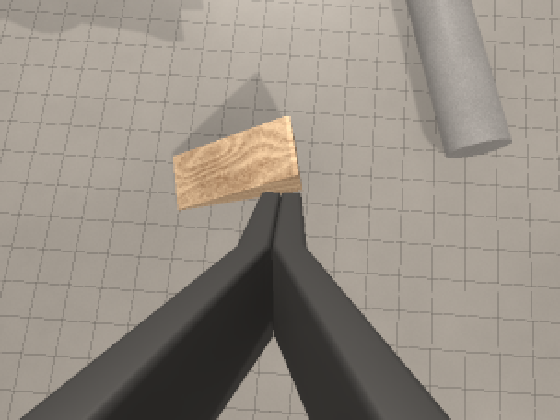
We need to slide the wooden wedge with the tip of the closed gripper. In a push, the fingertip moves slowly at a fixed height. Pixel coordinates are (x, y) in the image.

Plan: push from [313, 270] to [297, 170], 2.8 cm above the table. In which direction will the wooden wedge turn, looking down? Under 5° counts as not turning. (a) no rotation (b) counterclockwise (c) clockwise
b

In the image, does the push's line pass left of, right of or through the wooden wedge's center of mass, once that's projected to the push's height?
Right of it

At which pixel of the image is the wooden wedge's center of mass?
[251, 165]
